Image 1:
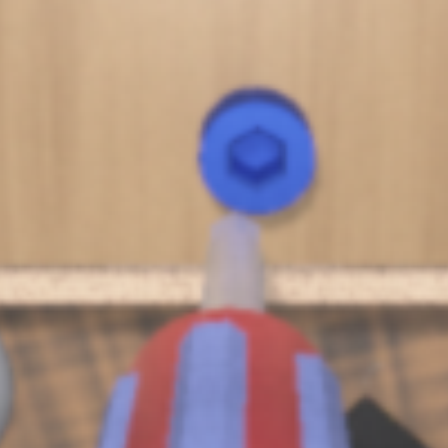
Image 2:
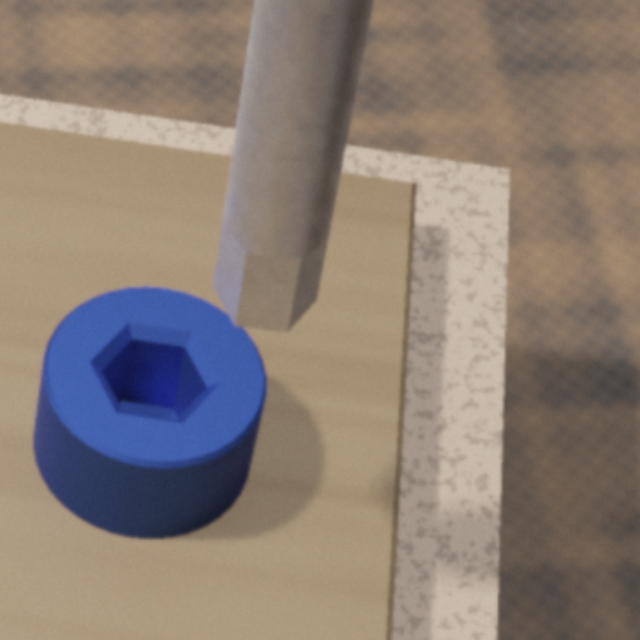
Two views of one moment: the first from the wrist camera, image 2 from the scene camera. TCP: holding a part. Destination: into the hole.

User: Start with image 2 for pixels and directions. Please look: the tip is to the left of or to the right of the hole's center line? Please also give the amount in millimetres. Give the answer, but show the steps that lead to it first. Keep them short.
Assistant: Tip at (264, 297), hole at (155, 372)
Gap along the axis ≈ 16.3 mm
Pushed straight in, it lands at (237, 420)
Its miss has a component of 89.9 px to the right
Scale that way ≈ 12.13 px/mm
Offset = 89.9 / 12.13 = 7.4 mm
Answer: right, 7.4 mm
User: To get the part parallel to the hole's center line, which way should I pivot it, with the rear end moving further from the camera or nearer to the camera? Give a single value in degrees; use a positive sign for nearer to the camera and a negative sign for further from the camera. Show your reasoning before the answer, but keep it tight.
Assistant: If it were straight, the part would be seen about 39° from end-on
It's seen about 38° from end-on
Its rear end leans 39 - 38 = 1° nearer to the camera, so its tip points further from the camera
Answer: -1
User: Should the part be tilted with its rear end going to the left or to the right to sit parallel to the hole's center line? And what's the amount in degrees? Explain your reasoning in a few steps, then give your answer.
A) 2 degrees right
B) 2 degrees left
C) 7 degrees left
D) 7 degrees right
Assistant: Tip at (264, 297)
30 mm back along its center line: (307, 40)
If it were straight, that would be at (320, 36)
The difference has a component of 12.0 px to the left
At about 14.17 px/mm, that's 12.0 / 14.17 = 0.8 mm
Its rear end leans asin(0.8 / 30) = 2° that way, so its tip points to the right
Answer: A
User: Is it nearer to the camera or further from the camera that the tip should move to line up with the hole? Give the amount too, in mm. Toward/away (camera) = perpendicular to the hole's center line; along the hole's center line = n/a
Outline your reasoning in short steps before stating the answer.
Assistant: Image 2: tip at (264, 297), hole at (155, 372)
Image 1: tip at (234, 236), hole at (257, 159)
Let g be the gap along the axis, d the offset away from image 2's camera, and s the offset to the right in image 2
s ≈ 7.4 mm
In image 2 it looks 7.3 mm out along the axis: 0.61 g + 0.79 d - 0.02 s = 7.3
In image 1 it looks -4.3 mm across the axis (right is positive): 0.99 d - 0.15 s = -4.3
Solving: g = 16.4 mm, d = -3.2 mm
Answer: further, 3.2 mm
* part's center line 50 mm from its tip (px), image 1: (230, 373)
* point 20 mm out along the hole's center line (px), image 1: (260, 198)
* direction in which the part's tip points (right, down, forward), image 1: [0.02, -0.37, 0.93]
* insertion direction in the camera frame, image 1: [0.00, -0.39, 0.92]
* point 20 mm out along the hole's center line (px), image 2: (182, 218)
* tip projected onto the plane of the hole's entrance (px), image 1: (234, 202)
